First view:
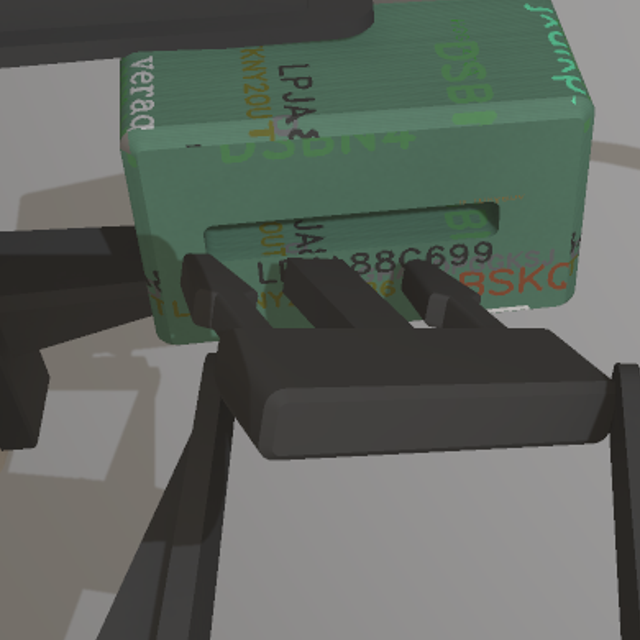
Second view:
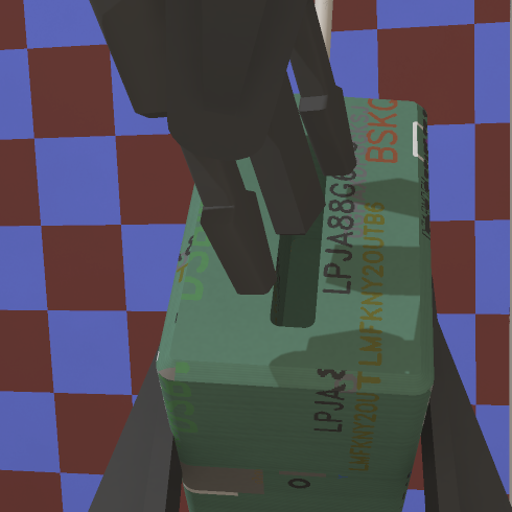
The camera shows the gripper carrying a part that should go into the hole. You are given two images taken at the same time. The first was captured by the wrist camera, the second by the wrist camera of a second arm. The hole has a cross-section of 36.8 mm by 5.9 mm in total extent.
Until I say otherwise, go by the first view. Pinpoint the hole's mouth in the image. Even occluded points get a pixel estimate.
(355, 231)
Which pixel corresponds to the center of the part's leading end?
(311, 274)
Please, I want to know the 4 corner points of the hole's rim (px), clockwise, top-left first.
(202, 226), (500, 200), (498, 236), (207, 262)
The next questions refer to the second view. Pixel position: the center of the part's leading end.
(302, 222)
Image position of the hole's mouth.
(302, 222)
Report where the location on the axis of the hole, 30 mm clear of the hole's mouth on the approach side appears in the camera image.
(304, 45)
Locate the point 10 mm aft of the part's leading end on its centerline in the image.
(281, 155)
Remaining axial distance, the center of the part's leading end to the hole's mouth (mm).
6.6 mm
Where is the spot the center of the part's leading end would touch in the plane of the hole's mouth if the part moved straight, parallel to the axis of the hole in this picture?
(301, 255)
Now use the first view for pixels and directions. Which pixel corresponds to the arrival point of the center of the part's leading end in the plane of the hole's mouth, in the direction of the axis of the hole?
(306, 238)
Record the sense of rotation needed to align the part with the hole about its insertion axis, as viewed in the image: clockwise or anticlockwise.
anticlockwise
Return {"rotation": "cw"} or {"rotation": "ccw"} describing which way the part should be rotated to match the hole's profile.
{"rotation": "ccw"}
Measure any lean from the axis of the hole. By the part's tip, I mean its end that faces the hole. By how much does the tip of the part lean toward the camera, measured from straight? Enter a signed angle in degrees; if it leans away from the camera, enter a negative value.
-17°
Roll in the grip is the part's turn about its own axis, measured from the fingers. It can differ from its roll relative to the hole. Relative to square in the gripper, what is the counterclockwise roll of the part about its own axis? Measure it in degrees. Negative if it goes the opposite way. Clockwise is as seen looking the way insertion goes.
-10
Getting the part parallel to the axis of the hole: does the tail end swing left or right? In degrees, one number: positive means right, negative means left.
-18
